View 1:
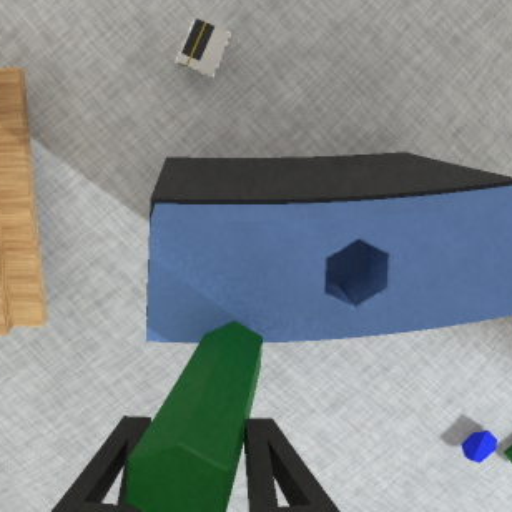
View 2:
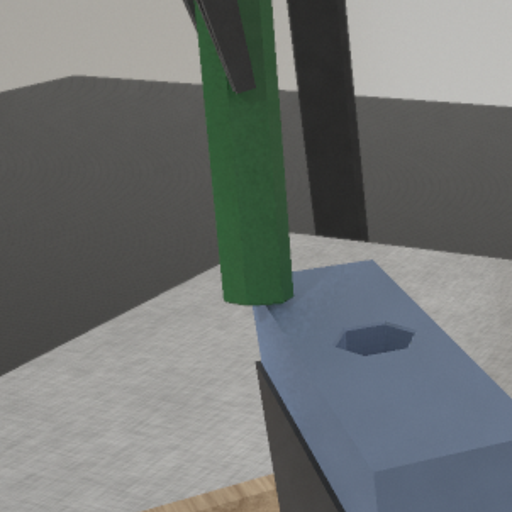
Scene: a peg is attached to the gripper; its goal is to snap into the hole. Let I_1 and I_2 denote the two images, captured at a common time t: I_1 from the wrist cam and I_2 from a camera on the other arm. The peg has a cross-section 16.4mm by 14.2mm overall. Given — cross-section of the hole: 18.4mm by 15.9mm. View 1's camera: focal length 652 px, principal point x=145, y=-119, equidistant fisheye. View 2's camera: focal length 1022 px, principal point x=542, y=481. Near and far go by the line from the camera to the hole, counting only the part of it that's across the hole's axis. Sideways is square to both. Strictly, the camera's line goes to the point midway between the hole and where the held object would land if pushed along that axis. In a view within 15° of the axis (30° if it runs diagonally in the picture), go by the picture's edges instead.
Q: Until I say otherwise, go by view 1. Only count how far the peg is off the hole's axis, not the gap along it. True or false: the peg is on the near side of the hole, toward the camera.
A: False
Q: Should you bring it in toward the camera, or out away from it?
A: In toward the camera
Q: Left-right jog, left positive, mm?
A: -35 mm
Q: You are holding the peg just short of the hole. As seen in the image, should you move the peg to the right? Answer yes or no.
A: Yes
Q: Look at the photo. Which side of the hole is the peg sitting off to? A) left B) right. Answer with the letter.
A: A
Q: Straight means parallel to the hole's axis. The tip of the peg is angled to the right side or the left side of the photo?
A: It is angled to the right side.
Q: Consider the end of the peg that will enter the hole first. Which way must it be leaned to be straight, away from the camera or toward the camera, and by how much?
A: Toward the camera, 9°
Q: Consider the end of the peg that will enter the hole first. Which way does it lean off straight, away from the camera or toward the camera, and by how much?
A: Away from the camera, 9°
